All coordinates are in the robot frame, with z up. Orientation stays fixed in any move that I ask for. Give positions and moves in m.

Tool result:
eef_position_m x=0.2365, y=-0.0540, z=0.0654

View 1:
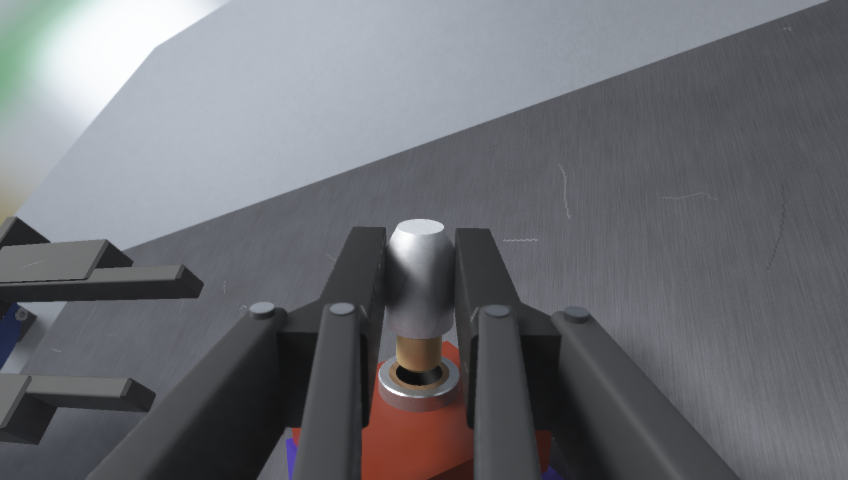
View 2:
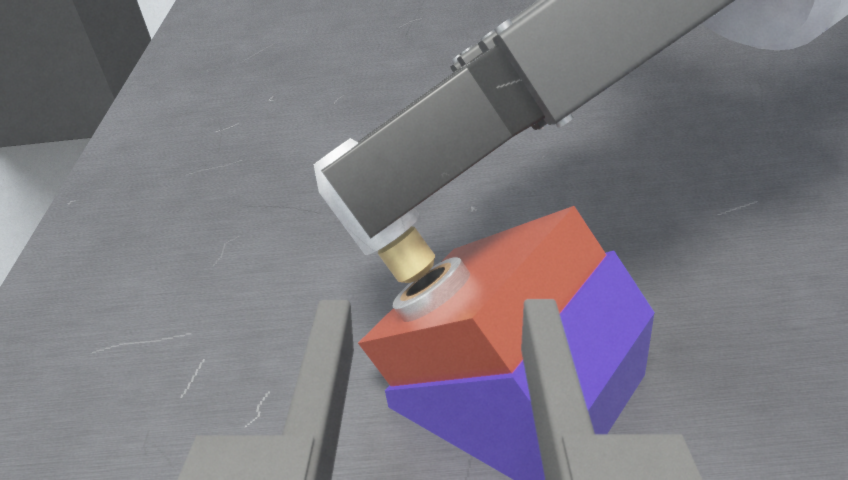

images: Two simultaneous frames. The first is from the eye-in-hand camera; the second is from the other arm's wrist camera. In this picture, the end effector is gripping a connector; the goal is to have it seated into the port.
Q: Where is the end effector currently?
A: x=0.2365, y=-0.0540, z=0.0654
